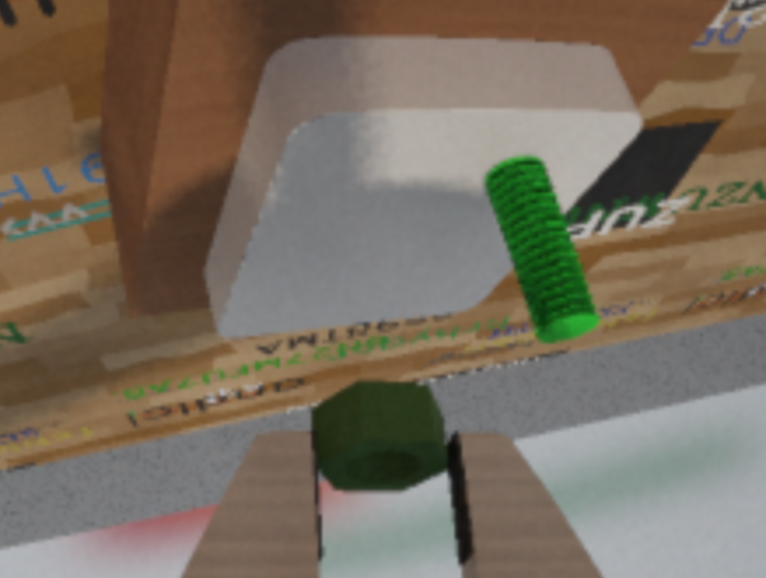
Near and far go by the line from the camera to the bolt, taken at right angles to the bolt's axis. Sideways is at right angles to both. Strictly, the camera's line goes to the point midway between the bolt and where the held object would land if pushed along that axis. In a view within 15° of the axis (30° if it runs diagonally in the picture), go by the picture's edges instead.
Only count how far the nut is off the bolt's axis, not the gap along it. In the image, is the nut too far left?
Yes
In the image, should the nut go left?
No
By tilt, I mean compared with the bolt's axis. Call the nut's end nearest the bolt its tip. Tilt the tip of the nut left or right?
Left
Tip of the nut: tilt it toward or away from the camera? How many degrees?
Toward, 14°
